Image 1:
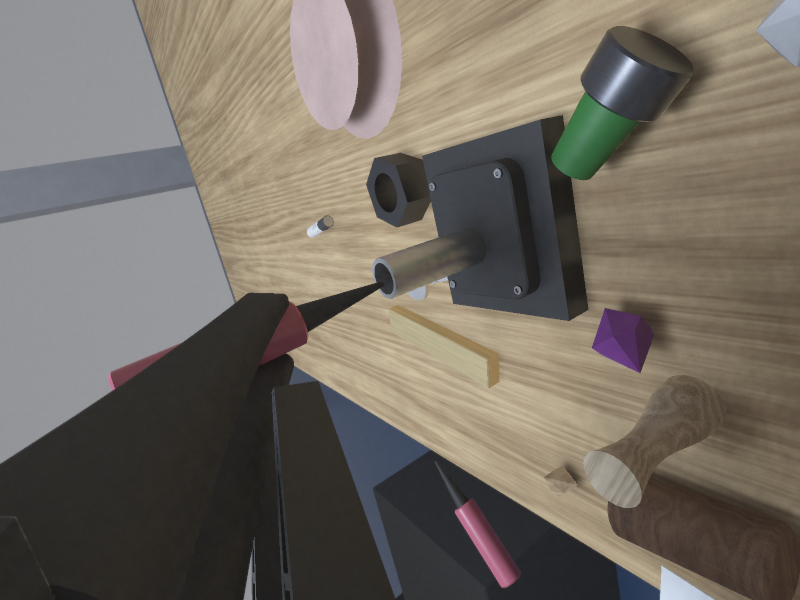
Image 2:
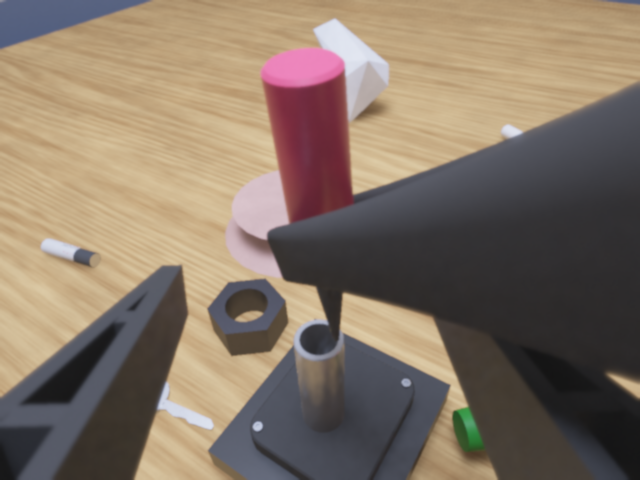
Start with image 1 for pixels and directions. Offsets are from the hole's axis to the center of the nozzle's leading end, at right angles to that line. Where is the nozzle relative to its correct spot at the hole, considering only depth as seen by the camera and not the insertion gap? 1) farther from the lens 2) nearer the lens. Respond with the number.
2
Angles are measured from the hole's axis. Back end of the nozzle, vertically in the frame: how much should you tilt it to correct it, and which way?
3°, up
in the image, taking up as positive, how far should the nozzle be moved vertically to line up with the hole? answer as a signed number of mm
+1.7 mm
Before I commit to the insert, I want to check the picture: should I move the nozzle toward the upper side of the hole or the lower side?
Move it toward the upper side in the picture.
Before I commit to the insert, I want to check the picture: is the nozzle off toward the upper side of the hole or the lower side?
It's off toward the lower side in the picture.
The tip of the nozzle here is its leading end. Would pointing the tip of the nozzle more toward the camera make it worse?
Yes
